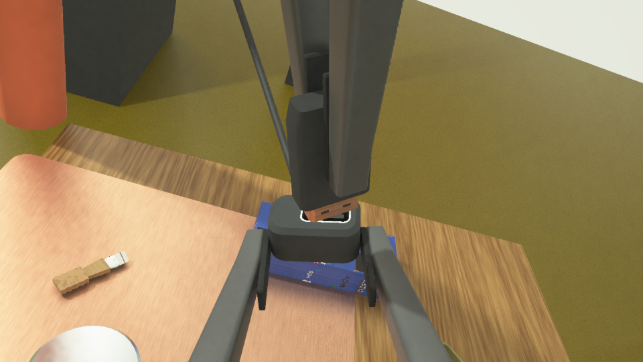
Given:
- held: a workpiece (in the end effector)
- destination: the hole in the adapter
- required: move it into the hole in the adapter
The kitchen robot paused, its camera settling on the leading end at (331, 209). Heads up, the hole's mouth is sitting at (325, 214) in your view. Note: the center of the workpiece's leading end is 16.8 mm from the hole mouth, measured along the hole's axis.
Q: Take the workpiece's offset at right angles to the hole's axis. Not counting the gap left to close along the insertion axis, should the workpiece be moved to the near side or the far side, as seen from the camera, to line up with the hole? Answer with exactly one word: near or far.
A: far
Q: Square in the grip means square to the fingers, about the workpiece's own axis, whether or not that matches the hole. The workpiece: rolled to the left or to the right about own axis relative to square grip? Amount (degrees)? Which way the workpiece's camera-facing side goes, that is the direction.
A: 0°
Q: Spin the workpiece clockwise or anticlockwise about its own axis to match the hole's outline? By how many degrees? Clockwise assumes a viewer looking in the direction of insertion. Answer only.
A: 28° clockwise
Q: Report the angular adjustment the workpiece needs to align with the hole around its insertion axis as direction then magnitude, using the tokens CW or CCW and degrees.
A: CW 28
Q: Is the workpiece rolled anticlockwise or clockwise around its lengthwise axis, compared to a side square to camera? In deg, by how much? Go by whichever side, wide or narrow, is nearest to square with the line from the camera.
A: 24° anticlockwise
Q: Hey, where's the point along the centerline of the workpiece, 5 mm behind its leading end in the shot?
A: (331, 197)
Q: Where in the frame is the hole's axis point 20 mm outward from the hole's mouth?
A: (324, 171)
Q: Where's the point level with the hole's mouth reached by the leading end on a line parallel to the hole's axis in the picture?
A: (331, 245)
